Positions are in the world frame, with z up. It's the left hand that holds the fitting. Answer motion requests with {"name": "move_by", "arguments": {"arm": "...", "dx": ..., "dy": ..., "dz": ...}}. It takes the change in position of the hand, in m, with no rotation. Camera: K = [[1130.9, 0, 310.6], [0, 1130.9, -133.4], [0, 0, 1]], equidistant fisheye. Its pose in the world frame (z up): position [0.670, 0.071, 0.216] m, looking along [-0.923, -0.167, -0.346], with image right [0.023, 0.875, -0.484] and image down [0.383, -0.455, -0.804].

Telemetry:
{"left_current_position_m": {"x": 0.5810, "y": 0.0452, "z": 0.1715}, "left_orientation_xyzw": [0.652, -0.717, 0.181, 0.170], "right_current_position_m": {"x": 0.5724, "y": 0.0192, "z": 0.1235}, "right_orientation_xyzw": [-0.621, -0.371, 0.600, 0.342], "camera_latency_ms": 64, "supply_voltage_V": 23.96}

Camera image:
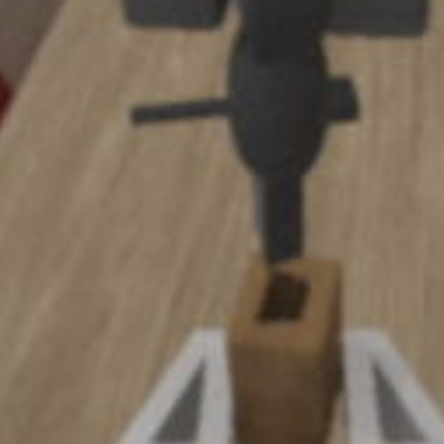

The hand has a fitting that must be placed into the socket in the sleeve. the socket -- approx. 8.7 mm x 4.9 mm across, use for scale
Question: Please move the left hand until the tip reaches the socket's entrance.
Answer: {"name": "move_by", "arguments": {"arm": "left", "dx": -0.0022, "dy": -0.0046, "dz": -0.0094}}
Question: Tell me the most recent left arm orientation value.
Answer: [0.652, -0.717, 0.181, 0.170]
